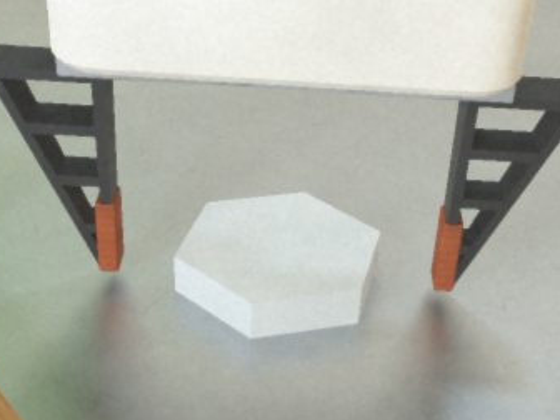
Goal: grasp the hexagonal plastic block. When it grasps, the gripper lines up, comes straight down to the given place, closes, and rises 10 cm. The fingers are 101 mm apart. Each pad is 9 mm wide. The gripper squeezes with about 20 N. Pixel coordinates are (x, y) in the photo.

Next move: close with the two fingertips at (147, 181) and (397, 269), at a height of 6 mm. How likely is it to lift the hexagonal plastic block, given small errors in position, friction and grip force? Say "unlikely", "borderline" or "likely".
borderline
